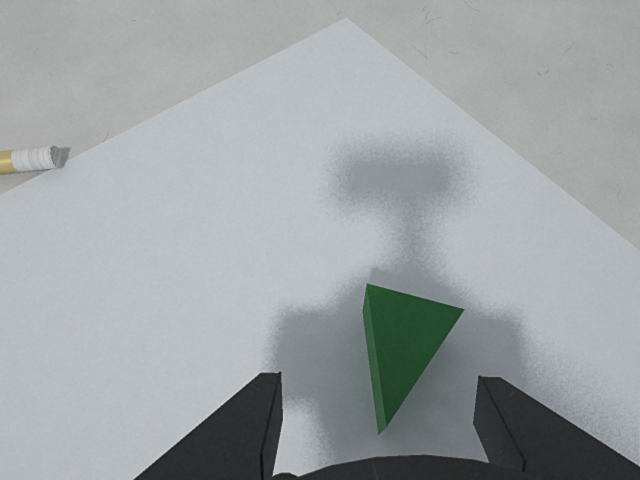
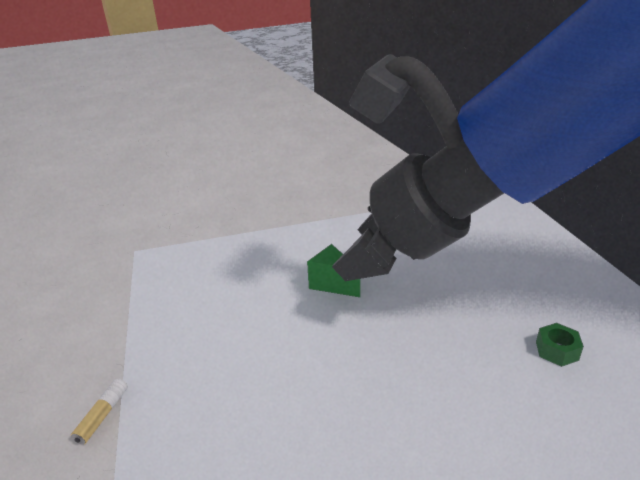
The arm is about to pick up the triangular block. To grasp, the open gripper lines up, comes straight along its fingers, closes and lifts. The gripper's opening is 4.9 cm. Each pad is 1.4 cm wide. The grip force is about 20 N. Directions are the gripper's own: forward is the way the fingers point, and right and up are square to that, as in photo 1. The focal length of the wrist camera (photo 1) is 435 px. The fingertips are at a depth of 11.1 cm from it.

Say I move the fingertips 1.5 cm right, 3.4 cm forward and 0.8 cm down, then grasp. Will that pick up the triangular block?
Yes
